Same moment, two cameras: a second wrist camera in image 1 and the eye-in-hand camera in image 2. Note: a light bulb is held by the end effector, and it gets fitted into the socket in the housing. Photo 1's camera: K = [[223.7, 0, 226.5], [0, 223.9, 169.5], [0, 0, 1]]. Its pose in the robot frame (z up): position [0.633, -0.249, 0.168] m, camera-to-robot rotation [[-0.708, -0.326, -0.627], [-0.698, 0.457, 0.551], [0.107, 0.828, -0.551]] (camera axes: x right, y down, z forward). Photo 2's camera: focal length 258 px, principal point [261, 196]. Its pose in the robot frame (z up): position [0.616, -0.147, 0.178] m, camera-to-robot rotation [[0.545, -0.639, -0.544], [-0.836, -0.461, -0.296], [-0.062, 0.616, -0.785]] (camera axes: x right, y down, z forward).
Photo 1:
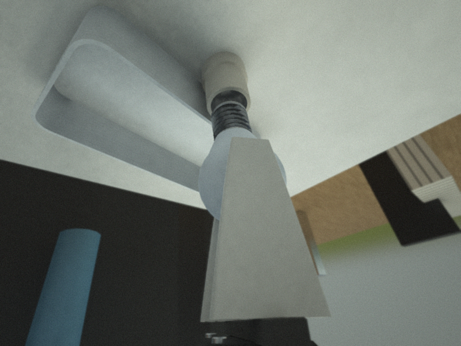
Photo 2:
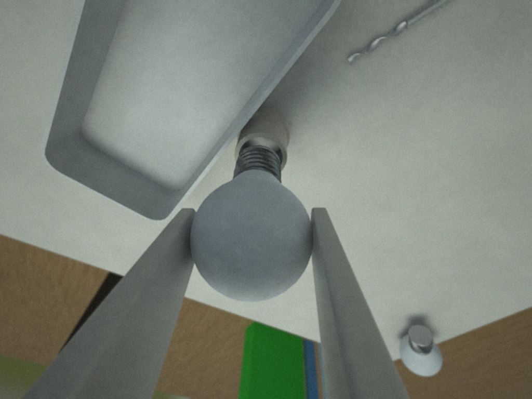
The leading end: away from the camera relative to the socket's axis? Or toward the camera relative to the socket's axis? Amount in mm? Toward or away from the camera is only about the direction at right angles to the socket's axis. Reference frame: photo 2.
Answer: toward, 1.1 mm

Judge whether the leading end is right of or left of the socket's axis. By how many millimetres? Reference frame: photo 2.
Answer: left, 0.7 mm

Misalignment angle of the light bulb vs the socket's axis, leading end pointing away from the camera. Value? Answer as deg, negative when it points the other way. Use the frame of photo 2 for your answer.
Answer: -1

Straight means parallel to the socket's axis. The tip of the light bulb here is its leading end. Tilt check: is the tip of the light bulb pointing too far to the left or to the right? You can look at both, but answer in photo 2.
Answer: left

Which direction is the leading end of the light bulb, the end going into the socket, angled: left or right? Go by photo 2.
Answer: left

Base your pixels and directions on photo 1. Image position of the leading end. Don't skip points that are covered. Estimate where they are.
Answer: [228, 115]

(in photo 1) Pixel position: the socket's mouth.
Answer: [229, 105]

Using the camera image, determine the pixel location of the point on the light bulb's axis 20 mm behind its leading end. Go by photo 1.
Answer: [232, 135]

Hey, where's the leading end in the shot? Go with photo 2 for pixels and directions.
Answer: [258, 164]

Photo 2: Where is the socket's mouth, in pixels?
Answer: [260, 157]

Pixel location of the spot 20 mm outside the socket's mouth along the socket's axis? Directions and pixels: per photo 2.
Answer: [258, 176]

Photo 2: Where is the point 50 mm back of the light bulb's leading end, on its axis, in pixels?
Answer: [253, 226]

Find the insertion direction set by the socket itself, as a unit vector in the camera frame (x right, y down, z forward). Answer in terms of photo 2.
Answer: [0.06, -0.62, 0.79]

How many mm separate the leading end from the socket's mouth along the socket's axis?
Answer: 9.4 mm

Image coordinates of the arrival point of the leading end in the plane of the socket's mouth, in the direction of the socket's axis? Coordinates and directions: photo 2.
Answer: [259, 156]

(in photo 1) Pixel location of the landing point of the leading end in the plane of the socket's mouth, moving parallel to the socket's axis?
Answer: [227, 106]

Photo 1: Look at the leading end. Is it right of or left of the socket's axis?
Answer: left
